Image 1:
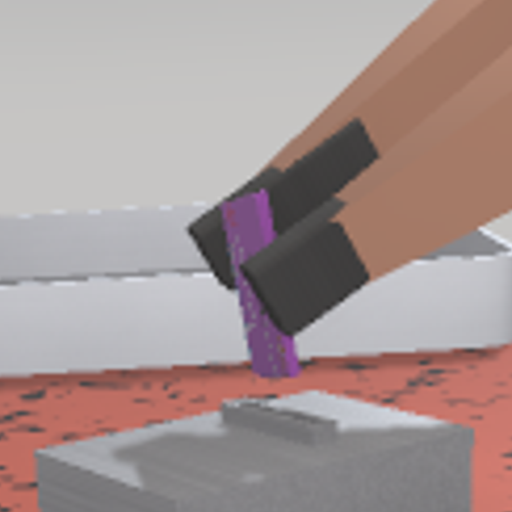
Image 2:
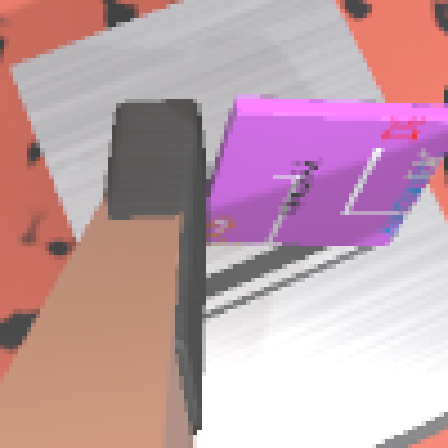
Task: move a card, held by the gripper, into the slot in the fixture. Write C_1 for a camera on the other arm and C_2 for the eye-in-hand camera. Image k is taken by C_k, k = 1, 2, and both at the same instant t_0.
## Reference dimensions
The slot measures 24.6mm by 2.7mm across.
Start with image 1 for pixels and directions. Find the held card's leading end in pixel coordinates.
(276, 376)
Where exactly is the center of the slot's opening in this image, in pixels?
(277, 411)
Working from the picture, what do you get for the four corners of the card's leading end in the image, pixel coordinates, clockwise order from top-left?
(253, 376), (264, 374), (301, 375), (289, 378)
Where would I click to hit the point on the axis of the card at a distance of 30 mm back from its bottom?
(244, 209)
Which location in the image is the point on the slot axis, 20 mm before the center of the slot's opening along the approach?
(275, 301)
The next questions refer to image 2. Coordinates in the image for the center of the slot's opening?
(289, 253)
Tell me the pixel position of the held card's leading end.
(291, 237)
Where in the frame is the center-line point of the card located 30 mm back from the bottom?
(348, 118)
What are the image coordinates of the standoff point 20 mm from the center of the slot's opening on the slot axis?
(293, 203)
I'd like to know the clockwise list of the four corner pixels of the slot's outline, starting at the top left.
(196, 280), (372, 207), (381, 225), (204, 299)
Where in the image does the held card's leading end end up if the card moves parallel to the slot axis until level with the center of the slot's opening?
(290, 253)
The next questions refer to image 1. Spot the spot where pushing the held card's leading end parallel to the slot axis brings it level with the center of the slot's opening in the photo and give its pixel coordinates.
(277, 411)
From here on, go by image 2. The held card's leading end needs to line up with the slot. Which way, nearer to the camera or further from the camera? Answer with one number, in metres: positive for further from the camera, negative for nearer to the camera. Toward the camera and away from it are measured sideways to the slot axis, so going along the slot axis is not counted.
0.0000
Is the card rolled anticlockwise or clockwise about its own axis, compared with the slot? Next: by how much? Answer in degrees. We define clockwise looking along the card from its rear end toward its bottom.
clockwise, 21.0 degrees
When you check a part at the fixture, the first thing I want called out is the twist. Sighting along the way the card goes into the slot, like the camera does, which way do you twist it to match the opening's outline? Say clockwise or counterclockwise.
counterclockwise
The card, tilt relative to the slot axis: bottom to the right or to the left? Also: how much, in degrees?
left, 9.3 degrees
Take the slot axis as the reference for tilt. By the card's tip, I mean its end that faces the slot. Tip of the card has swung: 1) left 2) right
1
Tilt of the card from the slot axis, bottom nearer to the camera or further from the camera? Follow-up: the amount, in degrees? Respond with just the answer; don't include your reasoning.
nearer, 8.3 degrees
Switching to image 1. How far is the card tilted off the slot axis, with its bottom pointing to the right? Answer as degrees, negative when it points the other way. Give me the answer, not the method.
9.7
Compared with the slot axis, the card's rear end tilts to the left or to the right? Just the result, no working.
left
